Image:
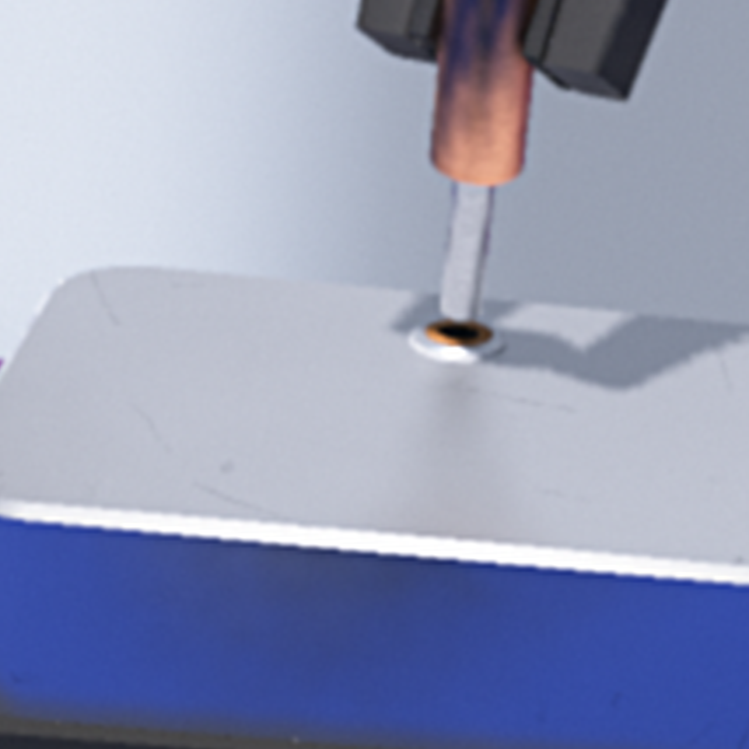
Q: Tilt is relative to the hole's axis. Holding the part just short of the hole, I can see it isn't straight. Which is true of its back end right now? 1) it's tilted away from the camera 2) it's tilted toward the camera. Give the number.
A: 2
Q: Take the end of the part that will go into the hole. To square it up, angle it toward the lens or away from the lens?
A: Toward the lens
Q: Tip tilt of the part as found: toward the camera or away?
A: As found, the tip is tilted 10.8° away from the camera.
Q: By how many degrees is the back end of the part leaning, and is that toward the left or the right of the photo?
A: 2.5°, toward the right.
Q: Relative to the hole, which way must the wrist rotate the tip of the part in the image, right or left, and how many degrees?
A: Right, 2.5 degrees
